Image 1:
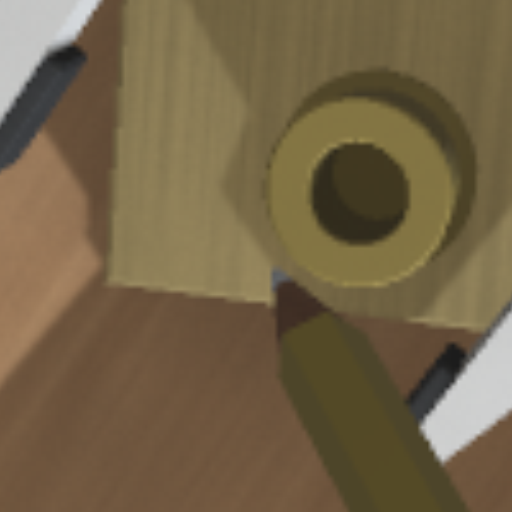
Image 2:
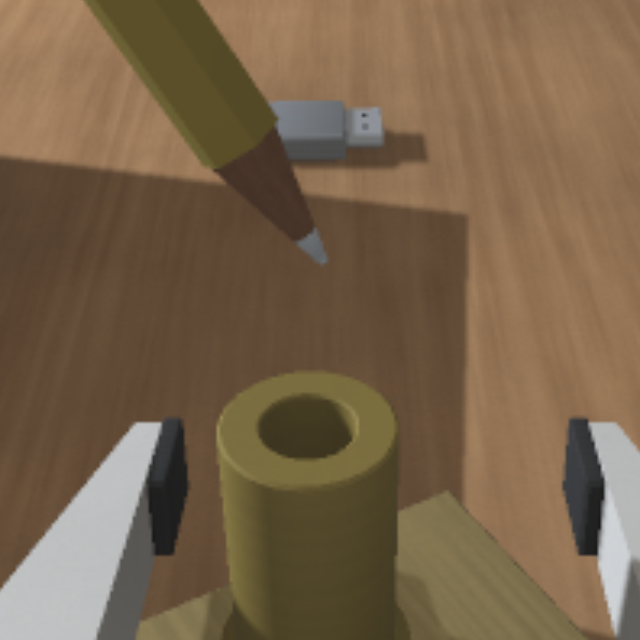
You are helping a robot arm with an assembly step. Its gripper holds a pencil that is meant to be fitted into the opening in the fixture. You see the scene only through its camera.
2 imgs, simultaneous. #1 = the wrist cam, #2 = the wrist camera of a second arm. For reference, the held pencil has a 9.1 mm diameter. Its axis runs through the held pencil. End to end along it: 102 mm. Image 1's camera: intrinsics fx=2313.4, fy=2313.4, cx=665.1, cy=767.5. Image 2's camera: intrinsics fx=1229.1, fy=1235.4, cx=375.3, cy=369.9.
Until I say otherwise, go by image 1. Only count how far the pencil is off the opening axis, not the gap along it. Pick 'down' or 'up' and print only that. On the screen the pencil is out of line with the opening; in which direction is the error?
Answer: down
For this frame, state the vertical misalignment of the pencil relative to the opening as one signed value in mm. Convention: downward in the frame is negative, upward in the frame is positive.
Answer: -6.5 mm
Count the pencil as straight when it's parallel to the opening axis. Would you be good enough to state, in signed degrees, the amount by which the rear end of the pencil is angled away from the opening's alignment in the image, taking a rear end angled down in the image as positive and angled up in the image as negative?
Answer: +25°
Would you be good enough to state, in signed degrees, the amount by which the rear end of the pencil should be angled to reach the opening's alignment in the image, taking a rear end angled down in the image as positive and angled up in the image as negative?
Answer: -25°
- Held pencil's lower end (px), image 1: [275, 272]
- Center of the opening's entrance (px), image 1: [358, 193]
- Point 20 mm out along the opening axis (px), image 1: [344, 207]
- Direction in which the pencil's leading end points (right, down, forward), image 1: [-0.39, -0.65, 0.65]
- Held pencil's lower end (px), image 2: [324, 262]
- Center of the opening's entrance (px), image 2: [308, 425]
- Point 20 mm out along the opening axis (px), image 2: [302, 261]
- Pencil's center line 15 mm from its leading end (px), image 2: [240, 143]
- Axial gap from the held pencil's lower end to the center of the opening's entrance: 13.8 mm
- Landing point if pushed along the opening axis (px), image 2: [326, 368]
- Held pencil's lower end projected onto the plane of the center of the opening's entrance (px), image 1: [288, 258]
